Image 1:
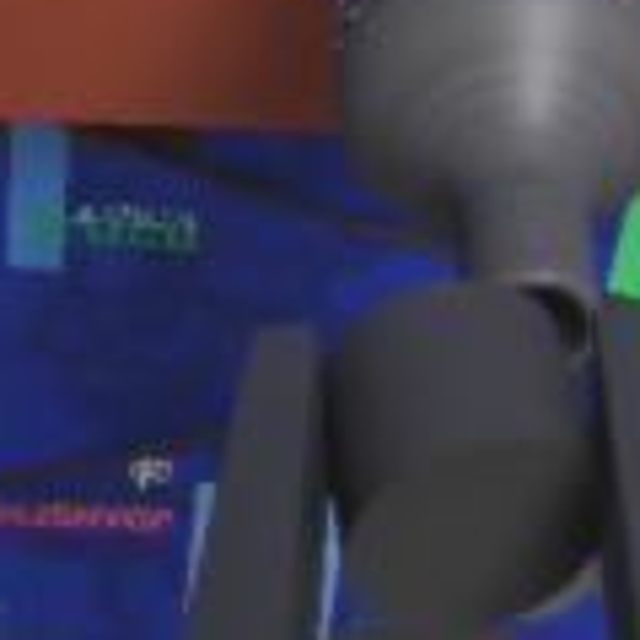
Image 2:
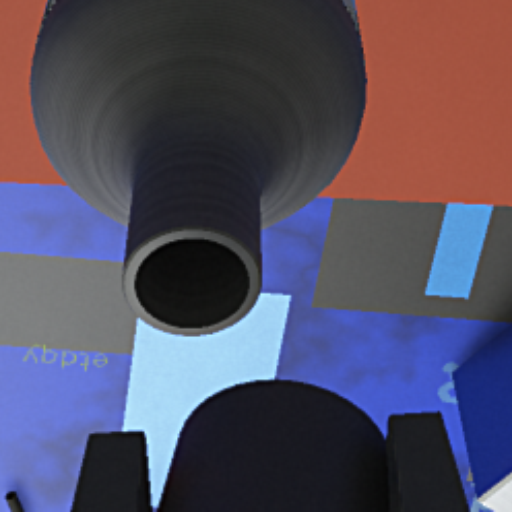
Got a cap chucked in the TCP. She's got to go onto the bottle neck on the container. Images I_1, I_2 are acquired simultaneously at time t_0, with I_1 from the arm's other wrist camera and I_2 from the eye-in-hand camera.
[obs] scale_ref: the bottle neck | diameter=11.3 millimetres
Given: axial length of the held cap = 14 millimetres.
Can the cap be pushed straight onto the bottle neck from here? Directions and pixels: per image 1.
No. Tilt the cap's tail end 10 degrees left, pivoting on its leading end. Move the cap 6.8 mm right and 8.6 mm away from the camera. Then push it straight on.
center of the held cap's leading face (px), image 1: [439, 370]
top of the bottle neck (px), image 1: [531, 331]
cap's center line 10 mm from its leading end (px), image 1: [469, 489]
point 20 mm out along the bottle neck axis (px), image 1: [550, 554]
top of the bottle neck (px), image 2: [192, 284]
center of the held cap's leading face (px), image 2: [284, 459]
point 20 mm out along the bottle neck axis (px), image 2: [183, 470]
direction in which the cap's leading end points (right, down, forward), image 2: [0.06, -0.45, 0.89]
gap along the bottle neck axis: 11.4 mm
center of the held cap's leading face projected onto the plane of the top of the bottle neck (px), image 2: [280, 358]
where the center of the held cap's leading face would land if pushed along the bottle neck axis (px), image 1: [437, 254]

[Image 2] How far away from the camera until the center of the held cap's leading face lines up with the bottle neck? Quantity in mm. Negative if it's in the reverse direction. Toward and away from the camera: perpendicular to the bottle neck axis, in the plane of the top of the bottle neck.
-8.2
